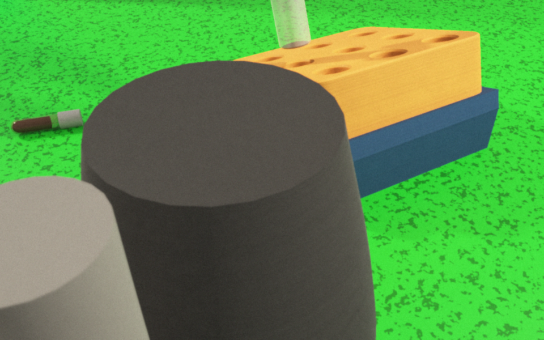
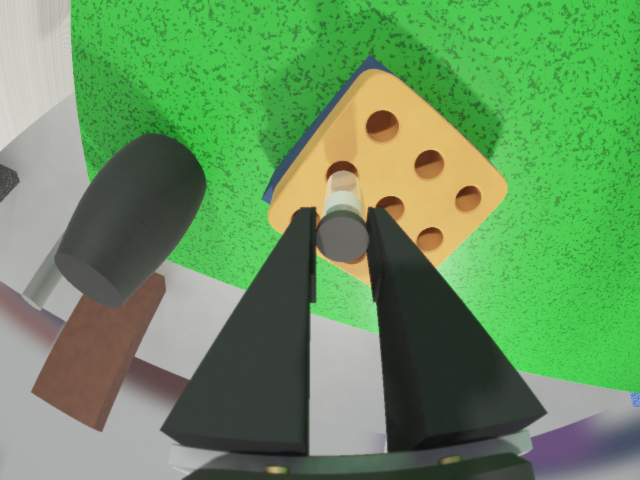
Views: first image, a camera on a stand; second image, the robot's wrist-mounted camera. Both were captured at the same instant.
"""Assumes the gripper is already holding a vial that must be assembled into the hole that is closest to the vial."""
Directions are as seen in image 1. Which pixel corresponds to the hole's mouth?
[296, 63]
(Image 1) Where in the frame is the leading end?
[295, 45]
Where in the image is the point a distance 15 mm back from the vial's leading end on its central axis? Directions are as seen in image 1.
[290, 16]
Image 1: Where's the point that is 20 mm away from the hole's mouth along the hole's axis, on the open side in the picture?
[290, 25]
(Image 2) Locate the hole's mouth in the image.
[342, 176]
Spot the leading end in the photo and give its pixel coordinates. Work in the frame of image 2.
[343, 185]
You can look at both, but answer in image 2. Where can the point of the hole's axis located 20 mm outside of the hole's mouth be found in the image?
[345, 191]
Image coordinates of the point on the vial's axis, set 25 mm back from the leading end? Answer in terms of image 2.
[342, 207]
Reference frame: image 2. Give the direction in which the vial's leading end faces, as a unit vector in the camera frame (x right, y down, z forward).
[0.08, -0.52, 0.85]
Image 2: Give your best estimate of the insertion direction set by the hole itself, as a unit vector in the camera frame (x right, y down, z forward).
[0.00, -0.51, 0.86]
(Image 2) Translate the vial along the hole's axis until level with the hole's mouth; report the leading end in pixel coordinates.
[342, 178]
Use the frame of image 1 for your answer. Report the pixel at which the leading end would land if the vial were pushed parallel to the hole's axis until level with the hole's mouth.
[298, 63]
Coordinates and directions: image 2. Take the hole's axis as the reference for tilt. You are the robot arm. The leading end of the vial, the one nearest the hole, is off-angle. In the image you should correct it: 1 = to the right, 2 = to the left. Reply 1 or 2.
2
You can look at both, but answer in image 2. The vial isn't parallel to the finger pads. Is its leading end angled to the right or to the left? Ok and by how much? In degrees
4° right
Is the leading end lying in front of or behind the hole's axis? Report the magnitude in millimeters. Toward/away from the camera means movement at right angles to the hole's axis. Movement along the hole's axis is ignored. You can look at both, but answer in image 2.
1 mm behind
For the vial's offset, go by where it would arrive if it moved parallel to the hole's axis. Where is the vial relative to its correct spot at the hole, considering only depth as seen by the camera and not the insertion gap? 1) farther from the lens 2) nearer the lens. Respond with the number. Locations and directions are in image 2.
1
